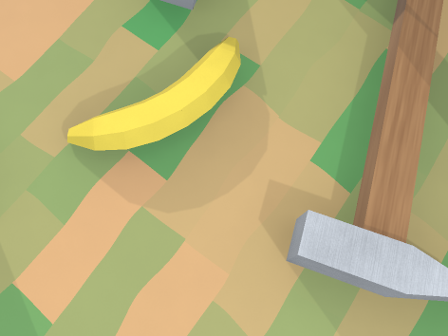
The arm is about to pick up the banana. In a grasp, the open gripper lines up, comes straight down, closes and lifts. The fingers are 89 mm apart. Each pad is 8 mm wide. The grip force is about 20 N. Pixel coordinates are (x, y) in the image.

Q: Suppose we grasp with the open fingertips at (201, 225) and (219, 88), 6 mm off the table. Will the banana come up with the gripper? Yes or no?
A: No
